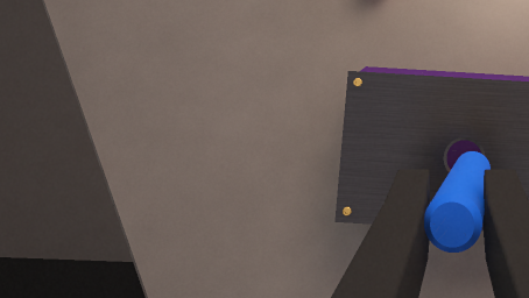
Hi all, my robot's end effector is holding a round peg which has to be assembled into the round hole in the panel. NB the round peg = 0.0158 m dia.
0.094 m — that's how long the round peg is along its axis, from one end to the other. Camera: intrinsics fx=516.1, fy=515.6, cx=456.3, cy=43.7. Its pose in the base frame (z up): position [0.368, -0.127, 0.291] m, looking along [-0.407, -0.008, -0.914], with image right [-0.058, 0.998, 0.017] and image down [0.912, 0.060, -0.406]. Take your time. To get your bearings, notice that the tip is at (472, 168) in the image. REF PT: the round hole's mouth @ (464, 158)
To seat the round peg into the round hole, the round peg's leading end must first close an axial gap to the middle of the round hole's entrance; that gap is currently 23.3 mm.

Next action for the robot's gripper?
Tilt the round peg's tail end 5 deg right and 3 deg up in the image, pivoting on its tip. Shift the round peg 3 mm left and 2 mm up in the image. Then slide it straight in.
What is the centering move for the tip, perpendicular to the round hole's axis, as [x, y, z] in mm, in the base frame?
[-2.1, -3.5, 0.6]
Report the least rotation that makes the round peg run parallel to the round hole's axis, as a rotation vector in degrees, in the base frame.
[-5, -3, 1]
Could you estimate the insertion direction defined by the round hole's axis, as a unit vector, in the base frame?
[-0.29, 0.00, -0.96]
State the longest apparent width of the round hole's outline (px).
36 px
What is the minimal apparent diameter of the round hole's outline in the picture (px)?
36 px
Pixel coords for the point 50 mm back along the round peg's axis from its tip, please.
(464, 191)
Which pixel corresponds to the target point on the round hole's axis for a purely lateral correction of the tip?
(465, 163)
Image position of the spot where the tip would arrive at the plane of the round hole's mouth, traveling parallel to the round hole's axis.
(471, 163)
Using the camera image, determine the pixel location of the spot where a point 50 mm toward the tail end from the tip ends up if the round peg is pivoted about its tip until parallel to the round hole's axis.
(477, 184)
